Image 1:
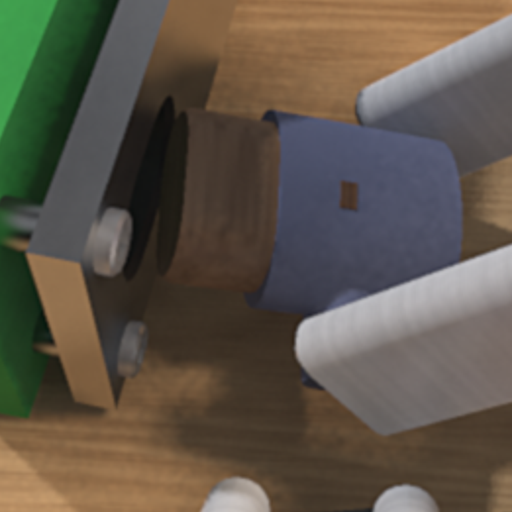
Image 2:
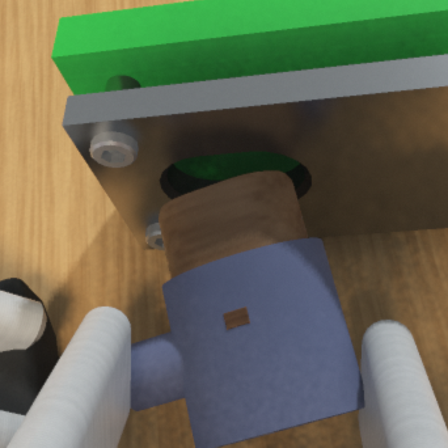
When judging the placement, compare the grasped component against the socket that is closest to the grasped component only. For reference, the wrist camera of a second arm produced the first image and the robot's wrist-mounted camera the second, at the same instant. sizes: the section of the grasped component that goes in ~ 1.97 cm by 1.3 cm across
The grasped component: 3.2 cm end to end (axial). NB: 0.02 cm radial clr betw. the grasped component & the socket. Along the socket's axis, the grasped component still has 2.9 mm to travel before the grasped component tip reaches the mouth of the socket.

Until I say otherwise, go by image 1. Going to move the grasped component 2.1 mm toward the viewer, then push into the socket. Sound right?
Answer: No. That move goes the wrong way. Tilt the grasped component's back end 21° toward the viewer, pivoting on its tip. Twist it 9° clockwise, as seen from its back end. Move the grasped component 2.1 mm away from the viewer. Then guide it straight in.

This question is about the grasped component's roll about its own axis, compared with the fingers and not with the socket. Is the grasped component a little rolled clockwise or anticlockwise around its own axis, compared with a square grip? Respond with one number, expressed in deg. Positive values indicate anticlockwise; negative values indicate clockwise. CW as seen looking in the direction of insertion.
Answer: 18
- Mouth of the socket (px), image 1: (150, 187)
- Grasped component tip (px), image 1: (172, 192)
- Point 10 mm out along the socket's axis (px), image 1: (238, 204)
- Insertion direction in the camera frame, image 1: [-0.98, -0.19, 0.05]
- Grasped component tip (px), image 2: (223, 194)
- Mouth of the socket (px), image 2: (235, 182)
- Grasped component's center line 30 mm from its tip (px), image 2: (278, 417)
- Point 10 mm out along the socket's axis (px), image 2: (232, 245)
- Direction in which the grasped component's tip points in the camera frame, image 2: [-0.24, -0.89, 0.38]
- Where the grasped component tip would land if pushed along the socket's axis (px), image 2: (224, 177)
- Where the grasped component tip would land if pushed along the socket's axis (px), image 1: (146, 187)

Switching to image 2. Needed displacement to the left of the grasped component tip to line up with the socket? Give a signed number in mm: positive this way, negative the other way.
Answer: -1.6

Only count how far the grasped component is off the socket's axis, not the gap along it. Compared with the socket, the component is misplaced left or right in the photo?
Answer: Left
